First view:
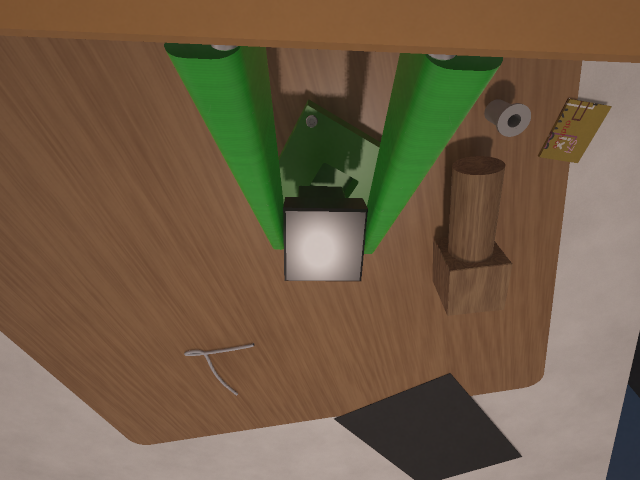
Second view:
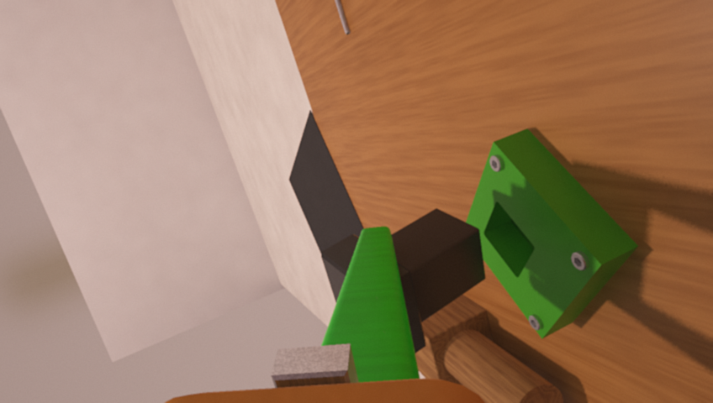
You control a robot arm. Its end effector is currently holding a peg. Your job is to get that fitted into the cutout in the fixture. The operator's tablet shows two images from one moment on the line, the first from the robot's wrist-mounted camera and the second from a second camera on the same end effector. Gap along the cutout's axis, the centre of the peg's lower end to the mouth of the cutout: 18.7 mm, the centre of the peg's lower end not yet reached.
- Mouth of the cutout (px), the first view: [331, 188]
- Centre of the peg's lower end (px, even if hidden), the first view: [319, 207]
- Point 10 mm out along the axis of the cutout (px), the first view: [331, 196]
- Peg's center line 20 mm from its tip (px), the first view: [321, 221]
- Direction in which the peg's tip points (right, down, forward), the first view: [-0.04, -0.42, 0.91]
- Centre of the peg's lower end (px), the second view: [461, 242]
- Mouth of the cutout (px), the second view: [507, 240]
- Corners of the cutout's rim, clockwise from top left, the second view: [496, 200], [535, 247], [517, 278], [483, 233]
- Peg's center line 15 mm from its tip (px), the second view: [430, 261]
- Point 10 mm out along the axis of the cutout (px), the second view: [485, 250]
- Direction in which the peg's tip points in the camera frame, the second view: [0.81, -0.44, 0.38]
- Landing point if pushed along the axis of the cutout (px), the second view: [502, 223]
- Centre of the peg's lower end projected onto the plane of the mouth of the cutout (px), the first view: [320, 191]
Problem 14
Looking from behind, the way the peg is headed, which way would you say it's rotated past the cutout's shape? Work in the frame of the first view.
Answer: Counterclockwise.
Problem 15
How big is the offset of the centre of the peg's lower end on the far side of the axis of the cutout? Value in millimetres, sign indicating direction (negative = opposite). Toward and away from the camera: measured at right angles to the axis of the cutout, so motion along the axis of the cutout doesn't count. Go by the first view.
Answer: 1.7
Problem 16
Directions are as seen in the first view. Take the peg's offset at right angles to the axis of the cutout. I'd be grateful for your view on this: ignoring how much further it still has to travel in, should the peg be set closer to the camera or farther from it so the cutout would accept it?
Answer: closer
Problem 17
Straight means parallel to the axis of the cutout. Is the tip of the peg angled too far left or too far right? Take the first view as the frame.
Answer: Too far left
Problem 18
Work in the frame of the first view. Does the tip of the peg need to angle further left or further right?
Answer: Further right
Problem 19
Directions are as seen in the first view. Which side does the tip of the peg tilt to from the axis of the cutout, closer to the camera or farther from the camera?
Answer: Farther
